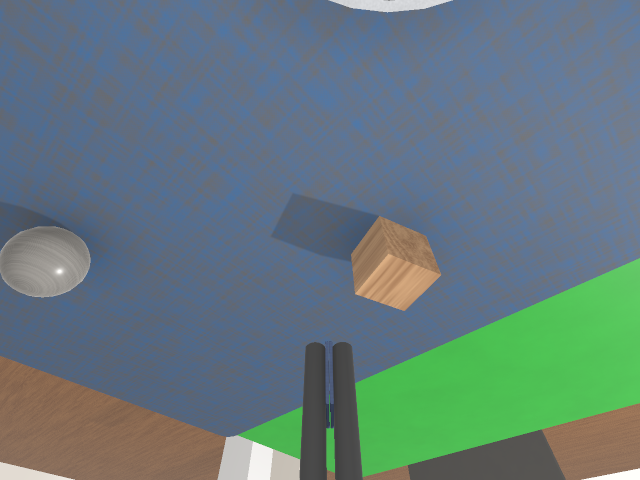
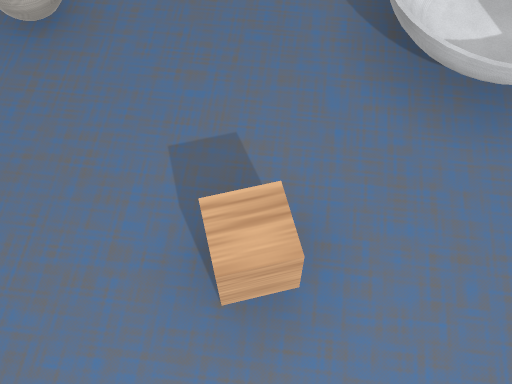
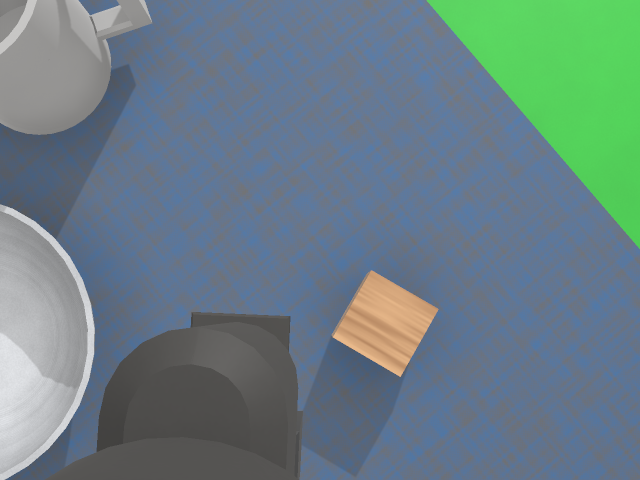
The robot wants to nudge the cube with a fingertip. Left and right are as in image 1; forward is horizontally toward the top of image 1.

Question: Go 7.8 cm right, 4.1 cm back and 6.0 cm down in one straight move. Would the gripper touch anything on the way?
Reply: No
